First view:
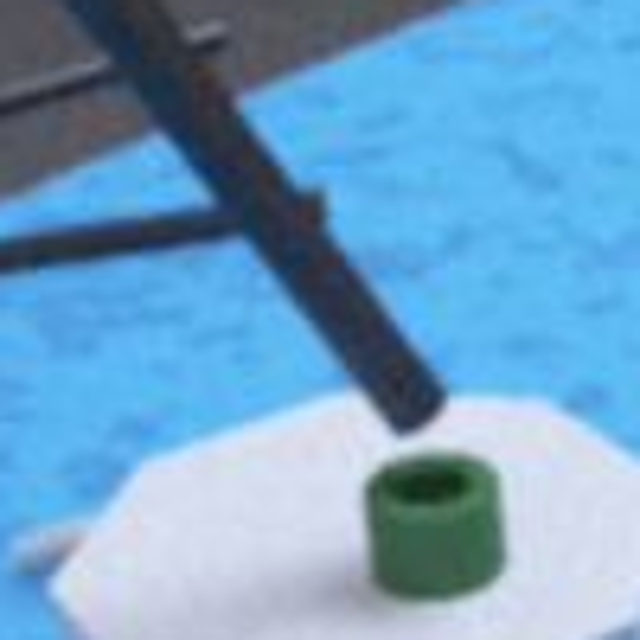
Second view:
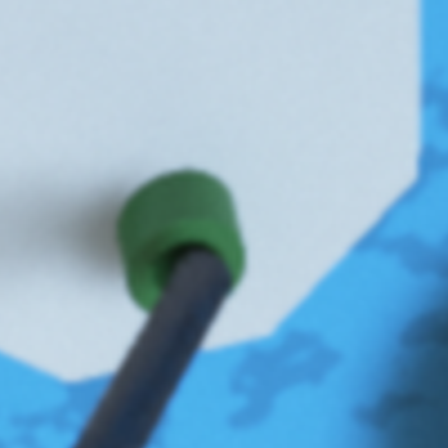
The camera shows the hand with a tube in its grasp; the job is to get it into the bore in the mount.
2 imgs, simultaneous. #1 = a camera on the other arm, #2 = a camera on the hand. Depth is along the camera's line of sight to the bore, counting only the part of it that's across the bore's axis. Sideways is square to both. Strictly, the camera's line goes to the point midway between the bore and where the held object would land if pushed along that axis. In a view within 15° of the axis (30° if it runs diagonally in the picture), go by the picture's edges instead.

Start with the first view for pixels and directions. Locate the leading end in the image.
(419, 413)
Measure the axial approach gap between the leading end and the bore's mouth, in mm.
6 mm
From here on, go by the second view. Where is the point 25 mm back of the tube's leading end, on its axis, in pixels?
(133, 403)
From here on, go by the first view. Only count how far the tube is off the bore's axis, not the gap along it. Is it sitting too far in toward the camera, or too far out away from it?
Too far out away from it
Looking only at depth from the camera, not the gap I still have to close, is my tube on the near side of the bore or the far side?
It's on the far side.
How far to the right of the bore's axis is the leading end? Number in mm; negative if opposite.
0
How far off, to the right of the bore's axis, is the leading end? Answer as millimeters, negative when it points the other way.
0
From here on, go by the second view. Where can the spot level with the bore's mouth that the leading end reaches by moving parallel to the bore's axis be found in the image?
(196, 246)
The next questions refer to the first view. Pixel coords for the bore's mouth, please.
(429, 482)
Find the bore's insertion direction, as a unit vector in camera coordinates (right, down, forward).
[0.10, 0.84, 0.54]
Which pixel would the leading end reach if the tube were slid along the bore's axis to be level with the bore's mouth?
(426, 465)
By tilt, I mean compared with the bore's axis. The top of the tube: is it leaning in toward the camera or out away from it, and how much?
In toward the camera, 3 degrees
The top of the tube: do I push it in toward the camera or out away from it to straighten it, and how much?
Out away from the camera, 3 degrees
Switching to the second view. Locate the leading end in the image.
(203, 279)
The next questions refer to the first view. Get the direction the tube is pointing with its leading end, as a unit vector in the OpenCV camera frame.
[0.53, 0.67, 0.52]
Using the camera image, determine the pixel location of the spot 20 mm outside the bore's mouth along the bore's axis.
(407, 308)
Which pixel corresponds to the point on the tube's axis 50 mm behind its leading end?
(125, 20)
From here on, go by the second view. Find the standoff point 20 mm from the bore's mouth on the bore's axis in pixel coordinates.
(208, 382)
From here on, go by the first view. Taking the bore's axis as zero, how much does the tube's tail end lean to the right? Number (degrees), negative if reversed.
-26
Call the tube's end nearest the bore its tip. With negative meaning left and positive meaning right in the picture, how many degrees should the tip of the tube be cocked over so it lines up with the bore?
-26°
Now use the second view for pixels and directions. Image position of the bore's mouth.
(186, 272)
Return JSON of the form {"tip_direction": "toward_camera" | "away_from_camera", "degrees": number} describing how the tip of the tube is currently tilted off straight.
{"tip_direction": "away_from_camera", "degrees": 11}
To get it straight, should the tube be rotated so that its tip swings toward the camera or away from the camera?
Toward the camera
